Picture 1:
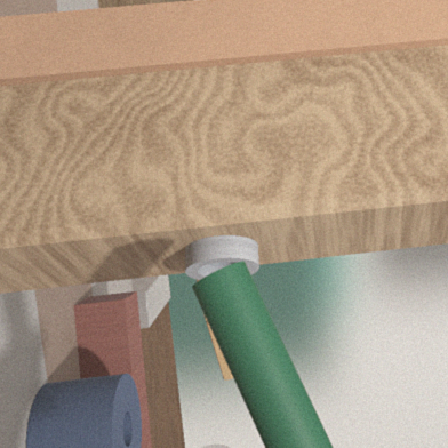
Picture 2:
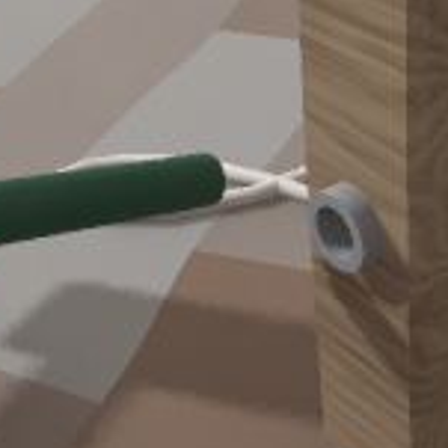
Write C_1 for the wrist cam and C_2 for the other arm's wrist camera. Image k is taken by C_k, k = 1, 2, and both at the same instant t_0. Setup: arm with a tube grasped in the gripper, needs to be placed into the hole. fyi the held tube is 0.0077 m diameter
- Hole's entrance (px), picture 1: (222, 270)
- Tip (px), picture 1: (218, 274)
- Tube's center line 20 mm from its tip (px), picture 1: (283, 413)
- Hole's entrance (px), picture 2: (334, 233)
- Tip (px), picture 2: (205, 179)
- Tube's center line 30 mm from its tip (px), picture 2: (46, 205)
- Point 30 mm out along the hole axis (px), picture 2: (151, 328)
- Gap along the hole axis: 7 mm
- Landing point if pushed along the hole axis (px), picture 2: (245, 161)
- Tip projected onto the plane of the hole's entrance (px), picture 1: (217, 225)
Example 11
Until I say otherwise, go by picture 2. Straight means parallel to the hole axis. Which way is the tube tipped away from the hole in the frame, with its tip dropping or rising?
dropping
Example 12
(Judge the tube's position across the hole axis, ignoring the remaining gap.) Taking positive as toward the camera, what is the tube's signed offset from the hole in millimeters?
-14 mm
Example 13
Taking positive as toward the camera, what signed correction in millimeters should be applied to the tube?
+14 mm
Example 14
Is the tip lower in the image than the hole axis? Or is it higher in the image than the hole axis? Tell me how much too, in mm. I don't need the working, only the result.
Higher, 14 mm
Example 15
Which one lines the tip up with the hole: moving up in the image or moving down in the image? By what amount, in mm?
Down, 14 mm
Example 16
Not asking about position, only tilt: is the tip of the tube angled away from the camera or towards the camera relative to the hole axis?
Away
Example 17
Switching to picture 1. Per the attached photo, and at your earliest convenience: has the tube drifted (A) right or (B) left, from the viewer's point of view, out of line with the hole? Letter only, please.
B
